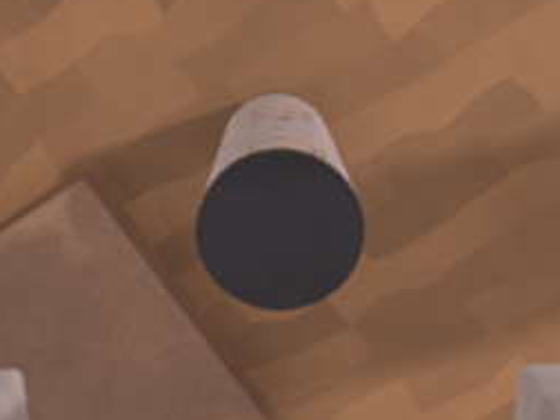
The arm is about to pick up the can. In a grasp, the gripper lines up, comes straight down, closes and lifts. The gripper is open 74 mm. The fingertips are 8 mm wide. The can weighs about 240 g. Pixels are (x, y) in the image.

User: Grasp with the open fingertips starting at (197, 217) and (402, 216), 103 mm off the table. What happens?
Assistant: It's held firmly, and lifts cleanly.
